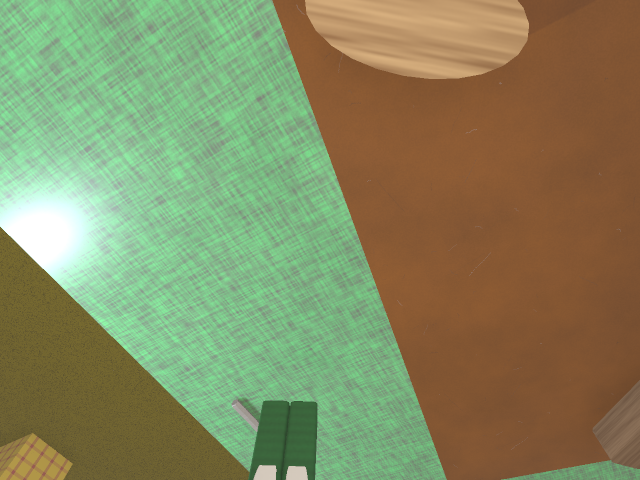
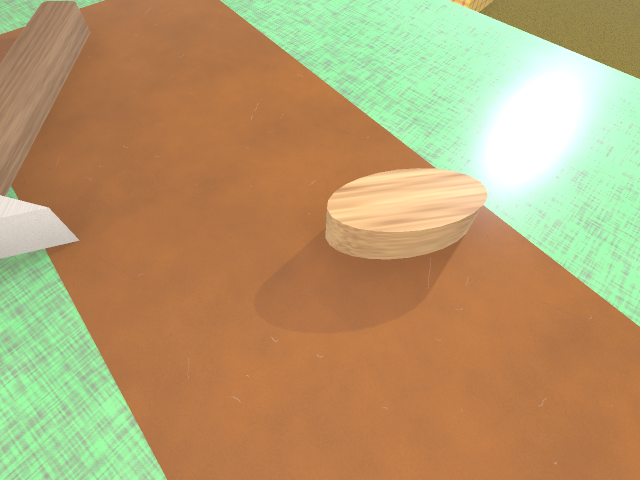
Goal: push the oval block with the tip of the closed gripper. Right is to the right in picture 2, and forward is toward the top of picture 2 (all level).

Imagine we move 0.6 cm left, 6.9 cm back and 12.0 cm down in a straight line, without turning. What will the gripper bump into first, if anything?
Nothing
